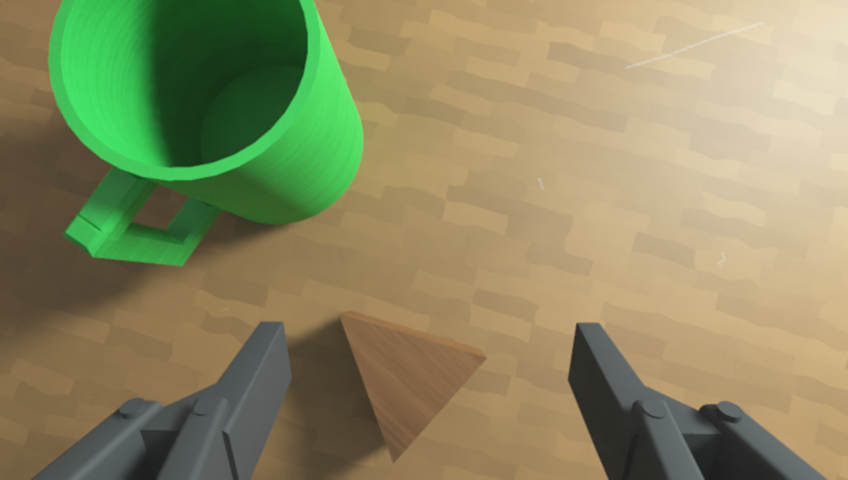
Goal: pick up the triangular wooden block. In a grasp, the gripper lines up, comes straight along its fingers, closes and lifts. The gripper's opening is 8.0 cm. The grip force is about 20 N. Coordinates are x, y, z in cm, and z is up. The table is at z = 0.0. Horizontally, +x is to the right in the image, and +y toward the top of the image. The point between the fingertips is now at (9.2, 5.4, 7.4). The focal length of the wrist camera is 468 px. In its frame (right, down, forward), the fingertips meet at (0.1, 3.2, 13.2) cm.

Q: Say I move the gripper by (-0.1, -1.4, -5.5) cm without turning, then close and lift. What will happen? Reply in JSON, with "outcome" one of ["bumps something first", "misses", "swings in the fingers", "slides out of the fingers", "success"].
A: {"outcome": "success"}
